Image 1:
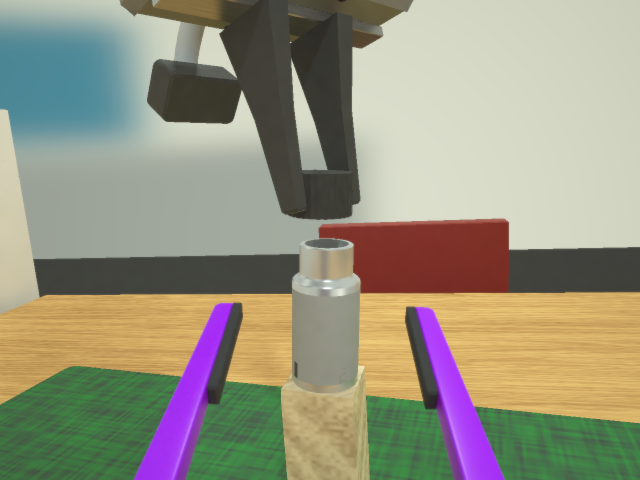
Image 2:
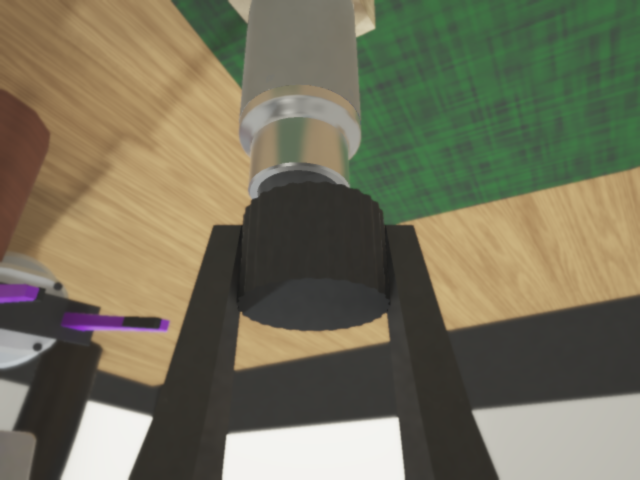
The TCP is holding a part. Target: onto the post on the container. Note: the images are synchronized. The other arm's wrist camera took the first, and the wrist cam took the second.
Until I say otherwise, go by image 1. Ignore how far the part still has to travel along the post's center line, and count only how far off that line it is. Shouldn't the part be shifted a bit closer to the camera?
Yes
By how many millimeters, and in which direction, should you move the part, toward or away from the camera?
8.3 mm toward the camera
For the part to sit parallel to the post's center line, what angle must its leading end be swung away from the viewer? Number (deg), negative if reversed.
0.0
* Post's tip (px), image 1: (326, 243)
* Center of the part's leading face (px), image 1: (319, 214)
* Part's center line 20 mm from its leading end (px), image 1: (320, 172)
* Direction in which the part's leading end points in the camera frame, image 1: [-0.01, 0.98, 0.20]
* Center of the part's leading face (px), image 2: (313, 221)
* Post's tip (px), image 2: (299, 194)
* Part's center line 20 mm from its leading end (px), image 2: (313, 307)
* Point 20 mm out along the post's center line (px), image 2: (297, 268)
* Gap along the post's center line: 12.2 mm
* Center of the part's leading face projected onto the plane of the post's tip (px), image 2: (313, 175)
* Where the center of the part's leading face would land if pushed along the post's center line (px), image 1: (319, 239)
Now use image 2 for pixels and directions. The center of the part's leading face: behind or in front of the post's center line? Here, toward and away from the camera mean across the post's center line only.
In front
